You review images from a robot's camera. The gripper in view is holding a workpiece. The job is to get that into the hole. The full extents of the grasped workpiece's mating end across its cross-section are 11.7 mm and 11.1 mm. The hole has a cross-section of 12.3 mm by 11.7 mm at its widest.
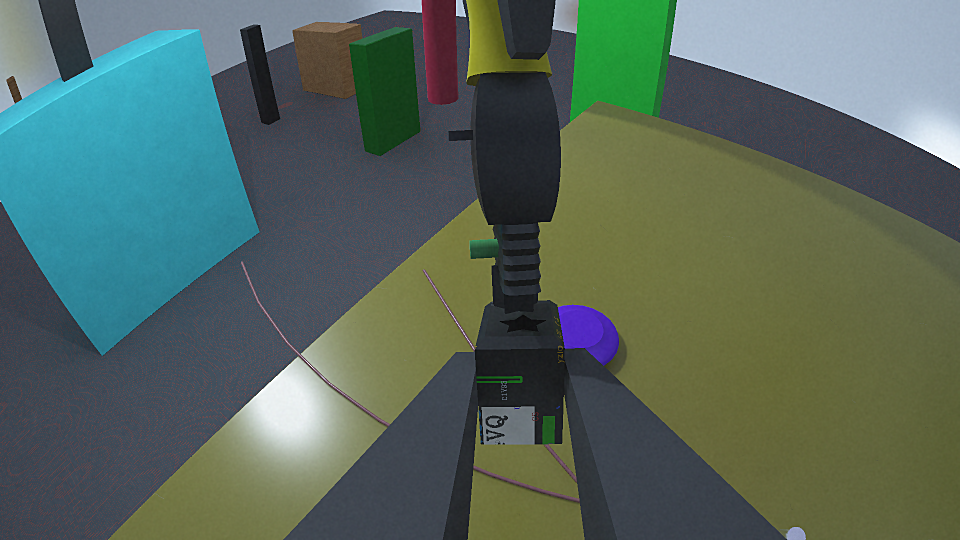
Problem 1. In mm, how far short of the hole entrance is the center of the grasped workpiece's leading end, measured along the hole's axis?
4 mm
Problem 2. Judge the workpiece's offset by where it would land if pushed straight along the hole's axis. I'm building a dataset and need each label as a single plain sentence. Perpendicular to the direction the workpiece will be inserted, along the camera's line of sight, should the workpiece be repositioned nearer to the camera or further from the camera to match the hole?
It should be repositioned nearer to the camera.
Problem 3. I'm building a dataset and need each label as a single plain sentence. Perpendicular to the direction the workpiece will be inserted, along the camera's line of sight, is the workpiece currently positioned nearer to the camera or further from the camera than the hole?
It is positioned further from the camera.
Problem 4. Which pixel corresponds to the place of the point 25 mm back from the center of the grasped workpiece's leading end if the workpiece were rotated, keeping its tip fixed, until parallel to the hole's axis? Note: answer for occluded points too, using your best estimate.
[513, 209]
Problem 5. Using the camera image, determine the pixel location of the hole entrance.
[522, 323]
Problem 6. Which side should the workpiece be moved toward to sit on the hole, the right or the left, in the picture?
right
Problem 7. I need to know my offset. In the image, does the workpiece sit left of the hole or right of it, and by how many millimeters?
Left of it, 1 mm
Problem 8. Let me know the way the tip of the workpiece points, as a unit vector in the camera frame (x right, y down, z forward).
[0.05, 0.96, 0.27]
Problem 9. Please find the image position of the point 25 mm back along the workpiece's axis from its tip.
[513, 209]
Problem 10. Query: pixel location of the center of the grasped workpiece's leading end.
[516, 306]
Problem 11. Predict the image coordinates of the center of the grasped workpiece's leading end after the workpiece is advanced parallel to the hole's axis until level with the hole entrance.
[517, 319]
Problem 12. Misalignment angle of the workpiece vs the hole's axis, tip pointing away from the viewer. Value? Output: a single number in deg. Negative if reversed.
-1
